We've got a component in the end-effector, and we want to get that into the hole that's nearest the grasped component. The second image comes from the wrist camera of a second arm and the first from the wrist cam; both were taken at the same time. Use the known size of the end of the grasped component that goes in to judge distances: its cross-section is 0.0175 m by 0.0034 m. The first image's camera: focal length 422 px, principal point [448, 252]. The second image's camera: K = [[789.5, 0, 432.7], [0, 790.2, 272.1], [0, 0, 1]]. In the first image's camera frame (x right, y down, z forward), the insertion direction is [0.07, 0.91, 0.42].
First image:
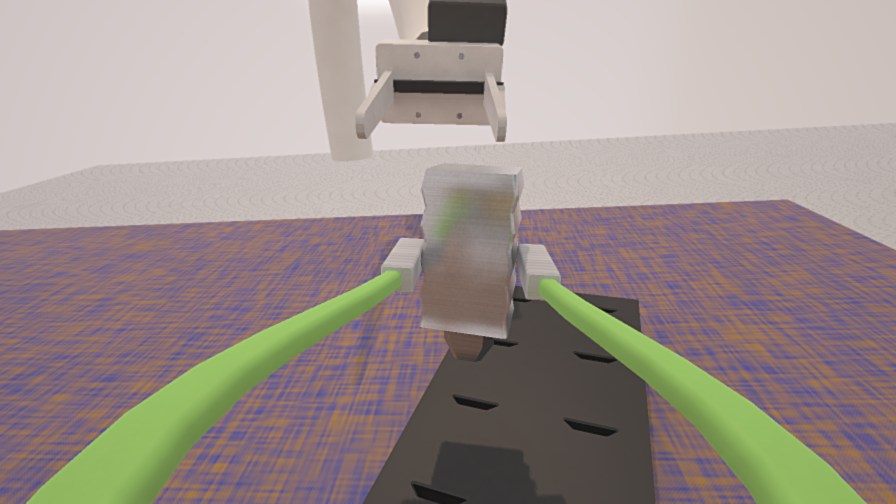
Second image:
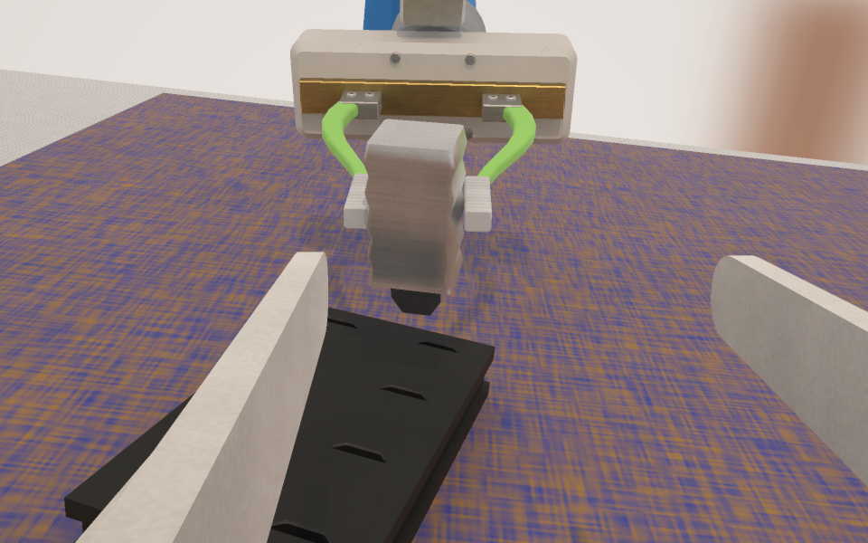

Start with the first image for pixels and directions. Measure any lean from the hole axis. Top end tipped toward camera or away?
away
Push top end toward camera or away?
toward
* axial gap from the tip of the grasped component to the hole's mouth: 27.3 mm
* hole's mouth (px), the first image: [473, 402]
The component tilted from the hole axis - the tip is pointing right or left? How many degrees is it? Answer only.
left, 5 degrees
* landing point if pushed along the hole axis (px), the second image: [409, 381]
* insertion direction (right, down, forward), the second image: [-0.10, 0.92, 0.37]
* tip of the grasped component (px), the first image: [466, 359]
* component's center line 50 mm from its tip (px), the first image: [473, 217]
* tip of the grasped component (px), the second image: [416, 312]
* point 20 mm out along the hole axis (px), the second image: [409, 340]
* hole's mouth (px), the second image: [404, 391]
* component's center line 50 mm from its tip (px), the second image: [416, 179]
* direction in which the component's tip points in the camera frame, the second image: [-0.01, 0.87, 0.50]
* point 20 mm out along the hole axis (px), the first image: [471, 361]
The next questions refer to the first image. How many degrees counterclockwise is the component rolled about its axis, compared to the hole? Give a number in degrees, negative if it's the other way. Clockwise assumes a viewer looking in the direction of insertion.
+7
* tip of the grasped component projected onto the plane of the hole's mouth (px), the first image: [470, 417]
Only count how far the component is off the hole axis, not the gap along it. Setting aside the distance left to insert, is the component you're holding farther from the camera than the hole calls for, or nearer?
Nearer
